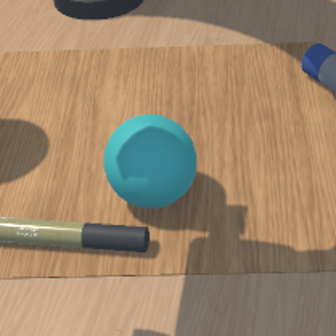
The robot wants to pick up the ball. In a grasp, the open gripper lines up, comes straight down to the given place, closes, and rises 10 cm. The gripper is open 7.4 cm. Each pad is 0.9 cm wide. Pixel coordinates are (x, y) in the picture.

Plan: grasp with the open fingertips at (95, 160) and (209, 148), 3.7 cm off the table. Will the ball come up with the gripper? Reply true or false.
true
